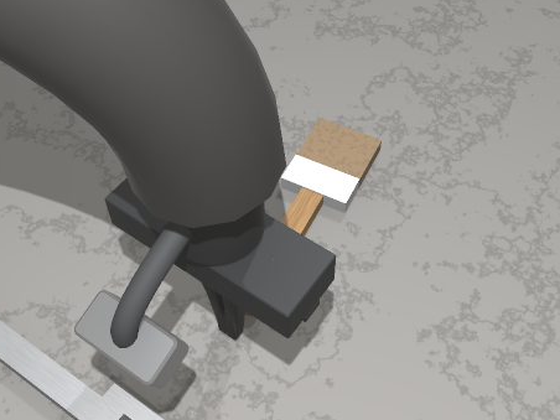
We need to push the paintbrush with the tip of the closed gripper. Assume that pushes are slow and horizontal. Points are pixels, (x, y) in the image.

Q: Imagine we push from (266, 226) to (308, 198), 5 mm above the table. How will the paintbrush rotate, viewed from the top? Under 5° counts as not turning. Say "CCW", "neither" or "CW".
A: CCW
